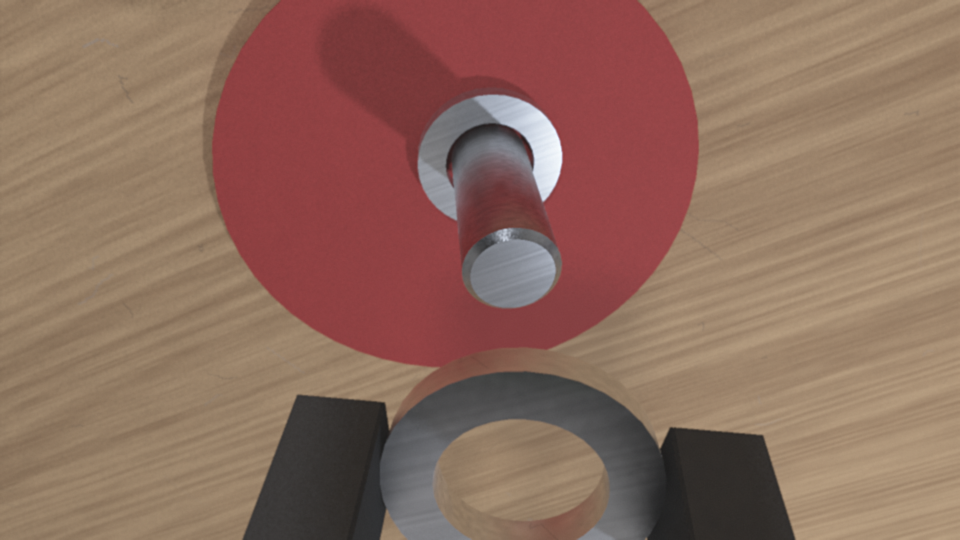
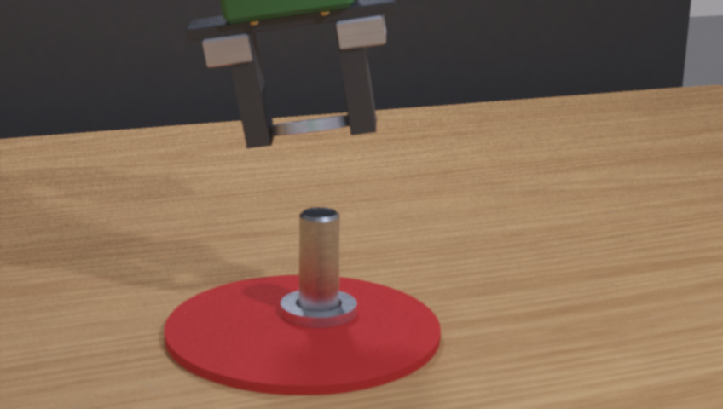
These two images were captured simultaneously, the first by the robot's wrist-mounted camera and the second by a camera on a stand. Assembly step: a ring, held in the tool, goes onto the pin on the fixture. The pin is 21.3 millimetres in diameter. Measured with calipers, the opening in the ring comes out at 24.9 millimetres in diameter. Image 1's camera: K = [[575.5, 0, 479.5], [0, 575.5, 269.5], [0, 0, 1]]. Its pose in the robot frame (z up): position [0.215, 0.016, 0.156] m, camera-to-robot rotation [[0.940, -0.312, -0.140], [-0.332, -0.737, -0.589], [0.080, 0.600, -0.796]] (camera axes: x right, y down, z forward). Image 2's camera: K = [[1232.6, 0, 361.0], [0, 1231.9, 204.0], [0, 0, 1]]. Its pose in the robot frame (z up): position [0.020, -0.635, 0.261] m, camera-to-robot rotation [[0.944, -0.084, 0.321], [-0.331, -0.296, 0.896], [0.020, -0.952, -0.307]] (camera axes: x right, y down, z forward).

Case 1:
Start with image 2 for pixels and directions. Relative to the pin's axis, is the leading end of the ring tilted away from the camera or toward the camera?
toward

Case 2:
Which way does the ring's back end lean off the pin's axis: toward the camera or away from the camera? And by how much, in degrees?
away, 13°

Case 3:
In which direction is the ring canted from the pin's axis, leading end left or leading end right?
right

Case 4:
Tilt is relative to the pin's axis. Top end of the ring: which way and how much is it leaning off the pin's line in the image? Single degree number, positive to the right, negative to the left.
-8°

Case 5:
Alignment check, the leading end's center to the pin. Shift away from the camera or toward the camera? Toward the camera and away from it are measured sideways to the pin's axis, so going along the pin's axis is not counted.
away

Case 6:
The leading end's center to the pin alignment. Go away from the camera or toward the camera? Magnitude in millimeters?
away, 1.3 mm

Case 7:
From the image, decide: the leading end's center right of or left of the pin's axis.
left

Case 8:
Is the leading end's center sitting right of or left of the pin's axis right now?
left

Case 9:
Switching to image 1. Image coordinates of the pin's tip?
[513, 275]

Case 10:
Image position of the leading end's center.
[520, 460]

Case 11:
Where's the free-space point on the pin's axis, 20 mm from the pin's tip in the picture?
[526, 342]

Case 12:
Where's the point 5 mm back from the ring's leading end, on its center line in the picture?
[520, 485]

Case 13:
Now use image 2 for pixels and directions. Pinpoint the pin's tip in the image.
[319, 212]

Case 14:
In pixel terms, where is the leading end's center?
[311, 131]

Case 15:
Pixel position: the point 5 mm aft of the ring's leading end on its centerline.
[310, 121]

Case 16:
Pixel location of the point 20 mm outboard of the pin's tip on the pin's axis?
[320, 175]

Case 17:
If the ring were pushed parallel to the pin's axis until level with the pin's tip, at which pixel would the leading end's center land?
[311, 213]

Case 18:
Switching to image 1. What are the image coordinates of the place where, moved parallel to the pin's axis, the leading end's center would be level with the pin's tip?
[492, 281]
